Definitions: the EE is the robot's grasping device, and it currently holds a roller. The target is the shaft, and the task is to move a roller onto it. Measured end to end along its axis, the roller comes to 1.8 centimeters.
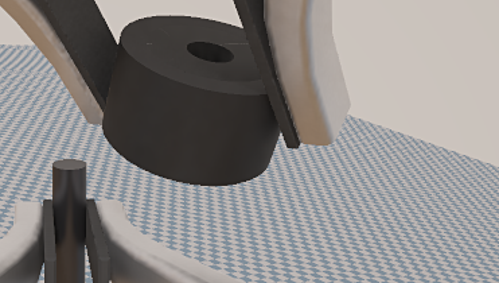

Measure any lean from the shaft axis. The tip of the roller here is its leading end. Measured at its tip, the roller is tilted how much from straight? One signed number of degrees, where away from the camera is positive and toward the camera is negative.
+12°

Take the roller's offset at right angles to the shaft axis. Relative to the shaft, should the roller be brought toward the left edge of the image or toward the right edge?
It should be brought toward the left edge.

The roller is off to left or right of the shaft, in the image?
Right

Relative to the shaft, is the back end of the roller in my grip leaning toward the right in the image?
Yes

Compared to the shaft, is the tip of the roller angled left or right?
Left.

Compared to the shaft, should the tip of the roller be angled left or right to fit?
Right.

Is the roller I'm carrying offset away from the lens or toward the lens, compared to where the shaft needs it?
It's offset toward the lens.
